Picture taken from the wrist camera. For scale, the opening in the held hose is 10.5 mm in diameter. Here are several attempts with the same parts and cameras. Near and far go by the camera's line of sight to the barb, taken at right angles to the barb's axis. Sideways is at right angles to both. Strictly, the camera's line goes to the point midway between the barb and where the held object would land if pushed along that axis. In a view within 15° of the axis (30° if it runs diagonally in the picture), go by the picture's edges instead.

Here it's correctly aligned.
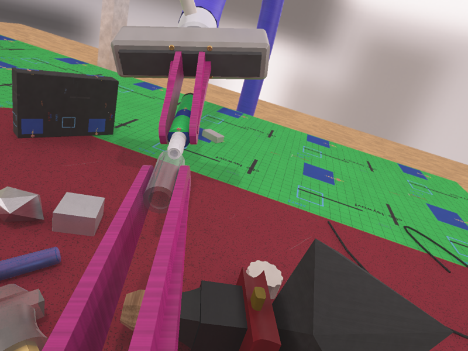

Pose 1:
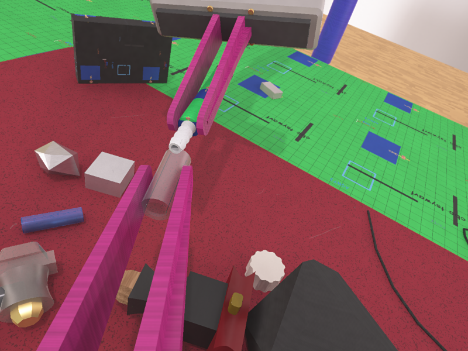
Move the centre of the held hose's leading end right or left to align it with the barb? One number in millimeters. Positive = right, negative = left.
-4.5
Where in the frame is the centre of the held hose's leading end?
(177, 158)

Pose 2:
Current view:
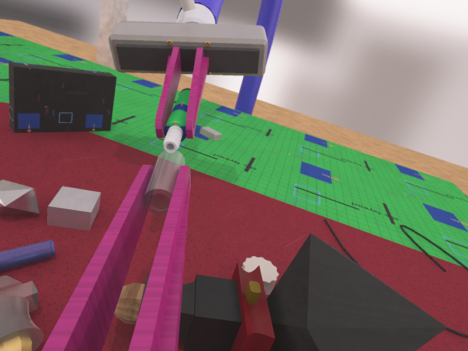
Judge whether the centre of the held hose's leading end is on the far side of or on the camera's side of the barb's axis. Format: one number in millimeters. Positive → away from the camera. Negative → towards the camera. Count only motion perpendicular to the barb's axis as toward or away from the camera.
2.1
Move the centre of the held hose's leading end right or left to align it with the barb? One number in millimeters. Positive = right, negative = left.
-3.3
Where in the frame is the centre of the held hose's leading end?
(171, 160)

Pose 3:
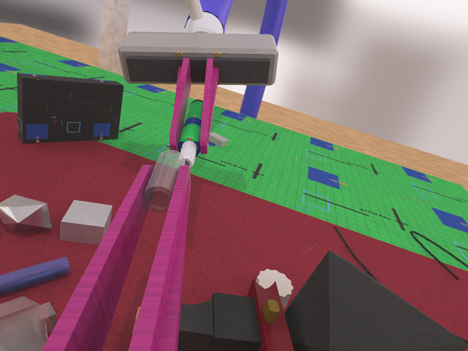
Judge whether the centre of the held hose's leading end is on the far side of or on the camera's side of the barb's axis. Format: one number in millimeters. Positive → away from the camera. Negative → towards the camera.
-2.0
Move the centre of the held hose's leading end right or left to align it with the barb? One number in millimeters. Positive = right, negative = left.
8.3
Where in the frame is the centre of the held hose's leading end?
(171, 161)
